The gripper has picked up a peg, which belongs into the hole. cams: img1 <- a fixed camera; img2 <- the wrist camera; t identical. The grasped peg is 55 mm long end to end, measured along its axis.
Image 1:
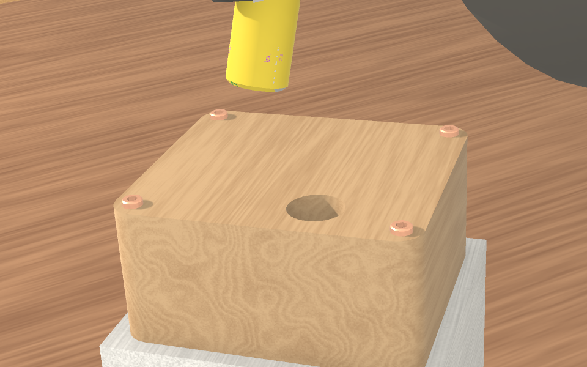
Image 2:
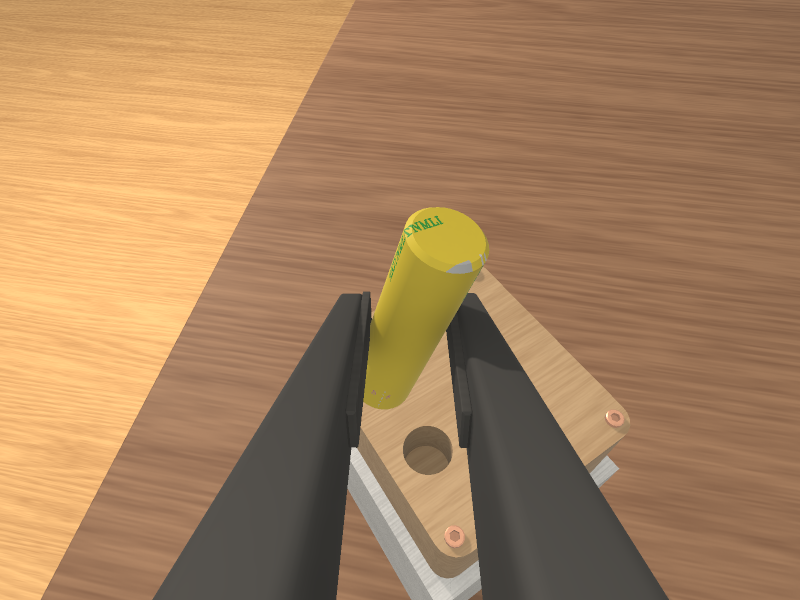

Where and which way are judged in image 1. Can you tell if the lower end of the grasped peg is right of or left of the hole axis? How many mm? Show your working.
Lower end at (256, 85), hole at (315, 207)
Gap along the axis ≈ 35.1 mm
Pushed straight in, it lands at (265, 218)
Its miss has a component of 50.7 px left
Scale that way ≈ 3.98 px/mm
Offset = 50.7 / 3.98 = 12.7 mm
=> 12.7 mm left
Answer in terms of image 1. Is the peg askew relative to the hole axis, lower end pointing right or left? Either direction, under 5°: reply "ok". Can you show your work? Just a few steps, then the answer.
Lower end at (256, 85)
10 mm back along its center line: (262, 43)
If it were straight, that would be at (253, 44)
The difference has a component of 8.5 px right
At about 4.29 px/mm, that's 8.5 / 4.29 = 2.0 mm
Its top leans asin(2.0 / 10) = 12° that way, so its lower end points left
=> left
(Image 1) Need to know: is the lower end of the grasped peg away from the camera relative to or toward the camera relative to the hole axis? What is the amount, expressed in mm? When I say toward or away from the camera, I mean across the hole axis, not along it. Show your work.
Image 1: lower end at (256, 85), hole at (315, 207)
Image 2: lower end at (380, 383), hole at (427, 449)
Let g be the gap along the axis, d the offset away from image 1's camera, and s the offset to the right in image 1
s ≈ -12.7 mm
In image 1 it looks 29.5 mm out along the axis: 0.9 g + 0.44 d + 0.01 s = 29.5
In image 2 it looks 14.7 mm out along the axis: 0.34 g + 0.81 d - 0.48 s = 14.7
Solving: g = 34.9 mm, d = -4.0 mm
=> 4.0 mm toward
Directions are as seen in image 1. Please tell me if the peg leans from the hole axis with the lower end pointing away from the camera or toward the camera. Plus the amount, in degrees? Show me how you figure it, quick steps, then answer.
If it were straight, the peg would be seen about 70° from end-on
It's seen about 79° from end-on
Its top leans 79 - 70 = 9° away from the camera, so its lower end points toward the camera
=> 9° toward
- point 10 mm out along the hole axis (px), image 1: (314, 171)
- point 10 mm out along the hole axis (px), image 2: (428, 437)
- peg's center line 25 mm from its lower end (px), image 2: (405, 330)
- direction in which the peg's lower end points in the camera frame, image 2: [-0.23, 0.58, 0.78]
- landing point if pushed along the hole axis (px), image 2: (386, 435)
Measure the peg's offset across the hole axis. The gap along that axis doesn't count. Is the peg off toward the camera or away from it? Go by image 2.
away
